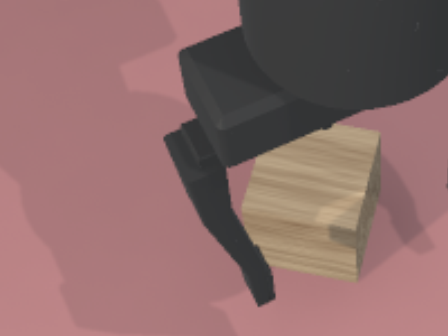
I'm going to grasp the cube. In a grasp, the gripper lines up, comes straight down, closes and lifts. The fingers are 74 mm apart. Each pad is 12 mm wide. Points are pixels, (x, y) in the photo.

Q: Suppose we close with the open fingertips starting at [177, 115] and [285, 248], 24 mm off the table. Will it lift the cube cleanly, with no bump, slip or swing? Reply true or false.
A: false
